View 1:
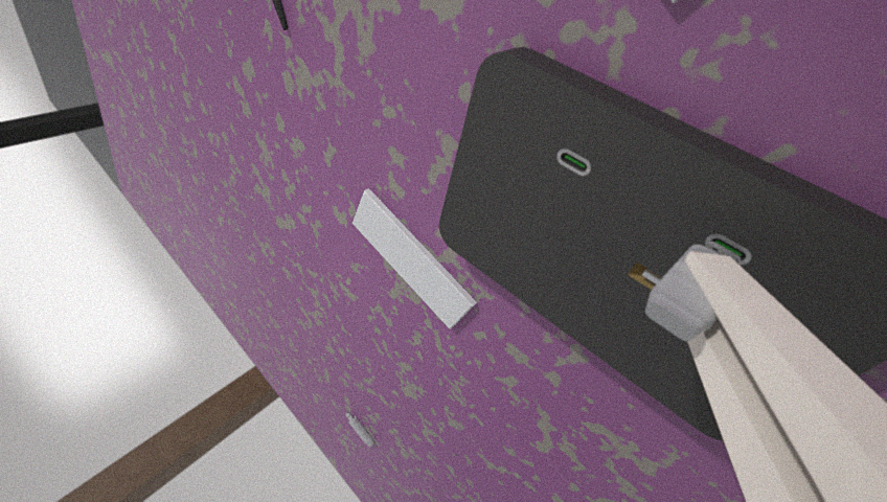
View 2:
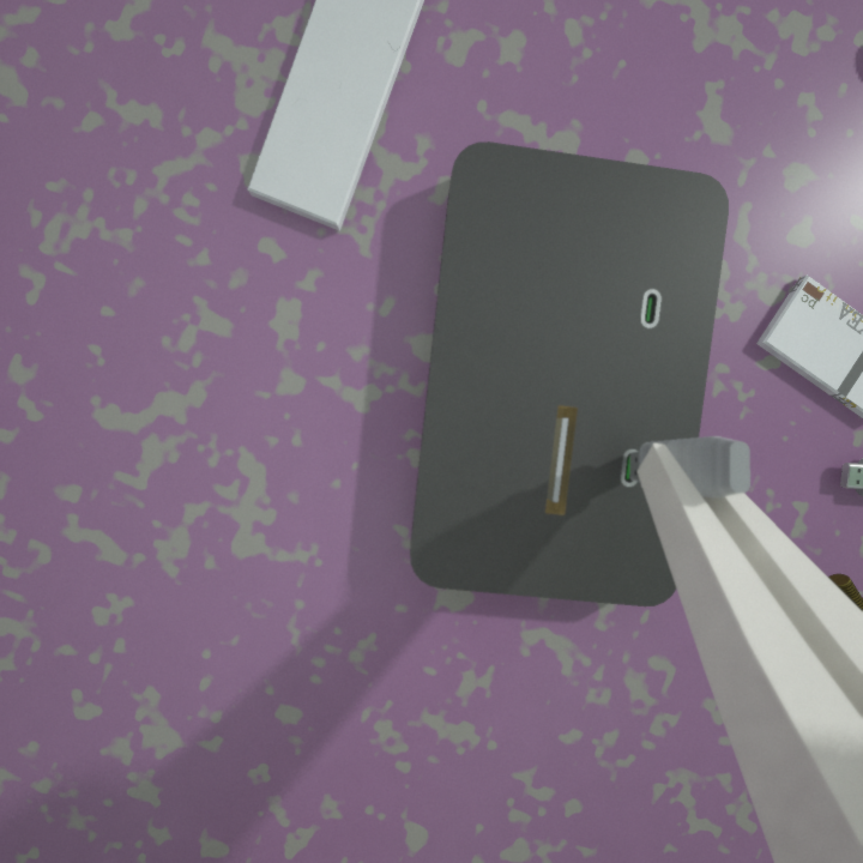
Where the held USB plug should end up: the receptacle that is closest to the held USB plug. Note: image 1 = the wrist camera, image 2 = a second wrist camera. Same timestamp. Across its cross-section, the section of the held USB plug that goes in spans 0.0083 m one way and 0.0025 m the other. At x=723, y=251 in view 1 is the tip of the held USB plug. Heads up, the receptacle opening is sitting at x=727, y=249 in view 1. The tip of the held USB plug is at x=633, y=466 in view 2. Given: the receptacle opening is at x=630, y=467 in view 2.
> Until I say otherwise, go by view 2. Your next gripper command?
Tilt the held USB plug's rear end 6° down in the image, pivoting on its tip. Twist it 4° clockwise, as seen from its rear end. Move the held USB plug 0.6 mm down in the image. Then slide it straight in.

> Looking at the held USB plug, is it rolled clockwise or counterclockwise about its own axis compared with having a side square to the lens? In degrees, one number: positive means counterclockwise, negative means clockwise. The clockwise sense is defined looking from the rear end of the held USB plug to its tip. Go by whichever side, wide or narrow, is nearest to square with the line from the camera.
-2
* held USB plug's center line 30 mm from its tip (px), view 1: x=681, y=306
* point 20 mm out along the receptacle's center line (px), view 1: x=710, y=289
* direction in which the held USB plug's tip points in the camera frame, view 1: [0.69, -0.38, 0.61]
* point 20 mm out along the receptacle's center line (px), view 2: x=675, y=477
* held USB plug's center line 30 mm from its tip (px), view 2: x=713, y=466
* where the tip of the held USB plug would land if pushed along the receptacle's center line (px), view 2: x=630, y=465
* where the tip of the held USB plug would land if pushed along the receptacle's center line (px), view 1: x=724, y=248

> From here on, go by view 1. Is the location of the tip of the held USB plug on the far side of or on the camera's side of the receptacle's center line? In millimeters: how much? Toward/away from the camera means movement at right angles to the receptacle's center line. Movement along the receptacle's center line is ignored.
0.0 mm
